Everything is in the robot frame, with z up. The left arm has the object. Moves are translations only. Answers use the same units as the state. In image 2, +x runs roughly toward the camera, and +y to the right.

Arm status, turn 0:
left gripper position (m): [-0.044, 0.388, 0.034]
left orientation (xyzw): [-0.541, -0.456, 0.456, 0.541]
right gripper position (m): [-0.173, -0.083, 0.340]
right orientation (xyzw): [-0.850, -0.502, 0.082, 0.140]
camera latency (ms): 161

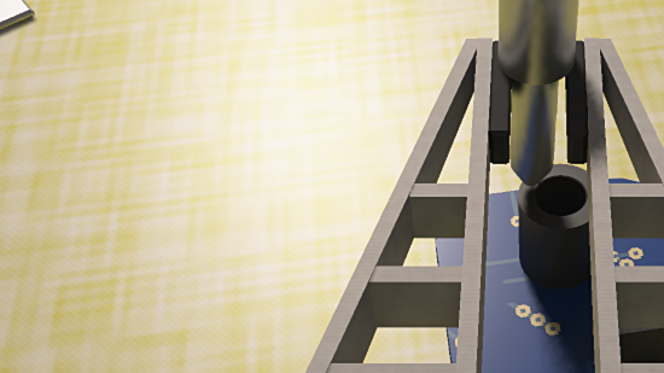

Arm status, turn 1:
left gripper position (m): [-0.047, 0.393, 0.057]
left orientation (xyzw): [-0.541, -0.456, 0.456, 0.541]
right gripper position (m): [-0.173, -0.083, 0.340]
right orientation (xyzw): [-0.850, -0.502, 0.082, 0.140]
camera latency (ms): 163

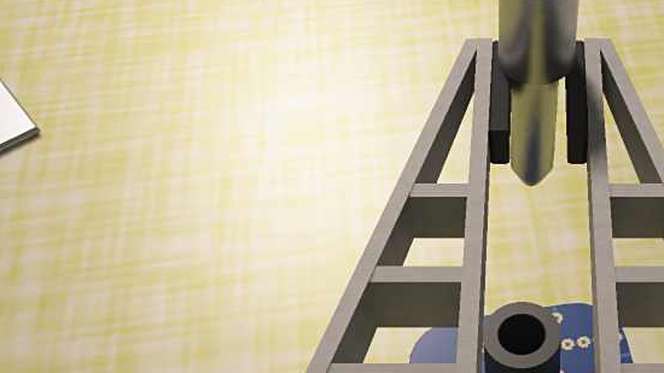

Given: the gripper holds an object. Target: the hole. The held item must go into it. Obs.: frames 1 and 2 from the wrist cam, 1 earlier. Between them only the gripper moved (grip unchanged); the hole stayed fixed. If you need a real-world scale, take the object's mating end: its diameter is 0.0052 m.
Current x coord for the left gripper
-0.047 m
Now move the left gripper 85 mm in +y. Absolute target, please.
[-0.047, 0.478, 0.057]
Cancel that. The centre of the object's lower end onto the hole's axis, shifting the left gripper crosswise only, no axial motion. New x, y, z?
[-0.042, 0.391, 0.057]
